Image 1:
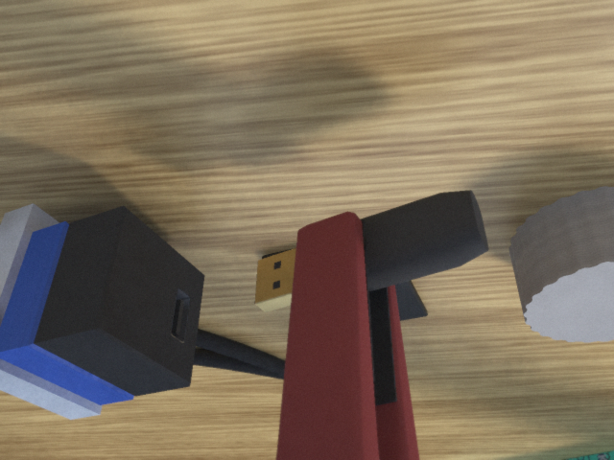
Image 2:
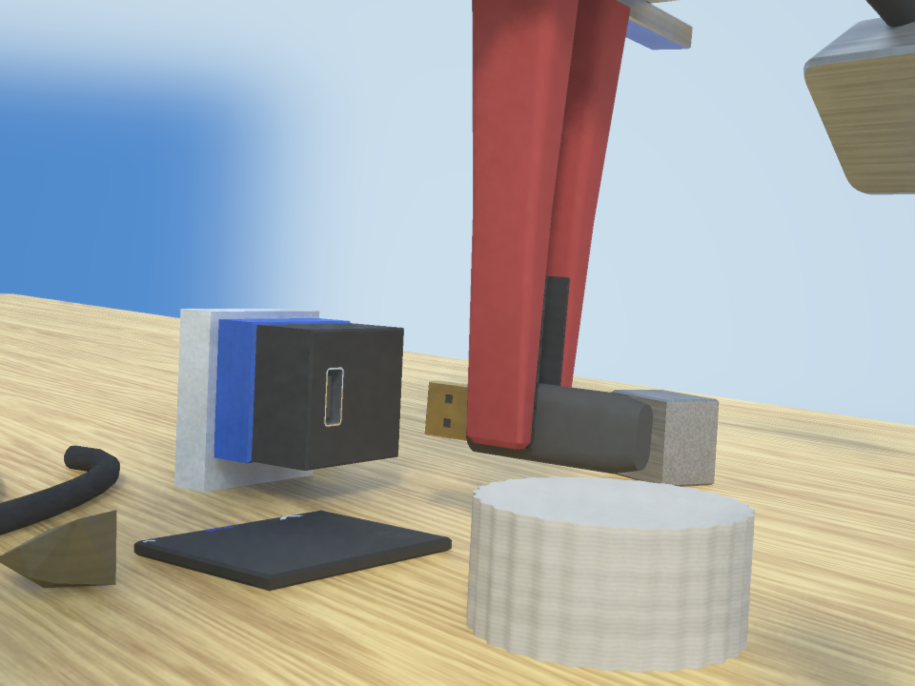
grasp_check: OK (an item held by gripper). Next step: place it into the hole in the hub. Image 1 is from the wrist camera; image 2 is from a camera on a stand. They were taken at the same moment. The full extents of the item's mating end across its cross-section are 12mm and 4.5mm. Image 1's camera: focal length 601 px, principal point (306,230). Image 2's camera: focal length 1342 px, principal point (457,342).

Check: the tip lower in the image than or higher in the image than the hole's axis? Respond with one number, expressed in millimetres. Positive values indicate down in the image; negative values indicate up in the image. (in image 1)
-2

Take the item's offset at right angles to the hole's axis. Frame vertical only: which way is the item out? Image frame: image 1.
Toward the top

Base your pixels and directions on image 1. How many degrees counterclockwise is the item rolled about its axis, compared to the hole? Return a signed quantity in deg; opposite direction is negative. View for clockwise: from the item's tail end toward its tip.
-2

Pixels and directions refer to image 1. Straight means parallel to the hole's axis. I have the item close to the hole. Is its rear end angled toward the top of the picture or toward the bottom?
Top

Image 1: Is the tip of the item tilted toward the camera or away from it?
away

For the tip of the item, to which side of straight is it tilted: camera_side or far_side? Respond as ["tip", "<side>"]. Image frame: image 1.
["tip", "far_side"]

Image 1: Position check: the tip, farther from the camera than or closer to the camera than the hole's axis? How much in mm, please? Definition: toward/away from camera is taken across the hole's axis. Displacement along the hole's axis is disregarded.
3 mm closer

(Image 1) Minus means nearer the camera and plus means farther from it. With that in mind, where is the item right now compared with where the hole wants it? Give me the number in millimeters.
-3 mm
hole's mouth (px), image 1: (180,314)
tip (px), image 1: (261,286)
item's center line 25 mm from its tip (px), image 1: (359,256)
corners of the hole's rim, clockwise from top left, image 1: (178,288), (189,297), (183,342), (170,333)
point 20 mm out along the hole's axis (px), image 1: (250,298)
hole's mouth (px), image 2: (333,396)
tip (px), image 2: (431,407)
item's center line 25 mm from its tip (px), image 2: (530,421)
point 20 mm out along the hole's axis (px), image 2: (402,405)
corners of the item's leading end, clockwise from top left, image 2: (428,380), (439,380), (434,433), (423,434)
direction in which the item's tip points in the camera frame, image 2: [-0.85, -0.09, 0.52]
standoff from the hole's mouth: 25 mm
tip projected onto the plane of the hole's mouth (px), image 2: (345,396)
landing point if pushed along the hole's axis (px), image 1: (171,307)

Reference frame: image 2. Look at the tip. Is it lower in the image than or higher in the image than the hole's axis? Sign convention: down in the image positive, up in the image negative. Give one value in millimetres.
0

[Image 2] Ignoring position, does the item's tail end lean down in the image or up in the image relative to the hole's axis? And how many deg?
1° down

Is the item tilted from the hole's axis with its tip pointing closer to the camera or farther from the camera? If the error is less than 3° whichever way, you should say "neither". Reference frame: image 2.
closer

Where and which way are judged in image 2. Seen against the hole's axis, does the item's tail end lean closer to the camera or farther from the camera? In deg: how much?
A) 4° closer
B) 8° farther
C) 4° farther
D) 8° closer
C
